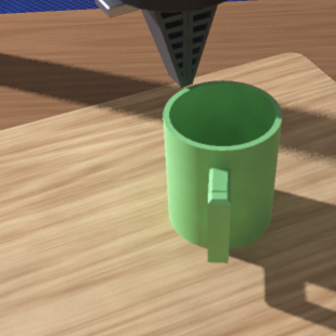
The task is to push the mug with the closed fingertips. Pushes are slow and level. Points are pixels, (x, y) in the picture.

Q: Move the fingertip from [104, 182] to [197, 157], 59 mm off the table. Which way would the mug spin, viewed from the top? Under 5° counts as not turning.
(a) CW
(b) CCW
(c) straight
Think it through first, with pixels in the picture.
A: In the picture, it goes mostly right.
The center of mass is at [220, 178]. Projected to the push's height, it's at [221, 150].
The push's line passes through the center of mass.
Pushing right, through the center of mass, slides it with almost no turn.
Answer: c
